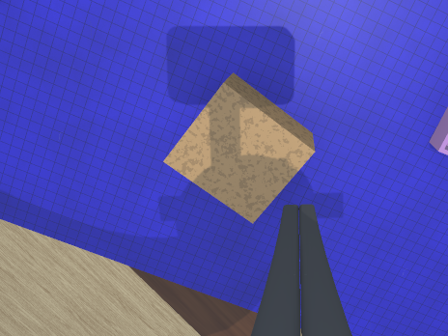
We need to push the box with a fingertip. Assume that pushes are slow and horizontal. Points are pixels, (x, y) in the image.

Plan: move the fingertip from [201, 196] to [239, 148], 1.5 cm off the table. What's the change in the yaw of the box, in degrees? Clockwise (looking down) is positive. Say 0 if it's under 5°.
0

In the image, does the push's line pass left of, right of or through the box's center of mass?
Through it
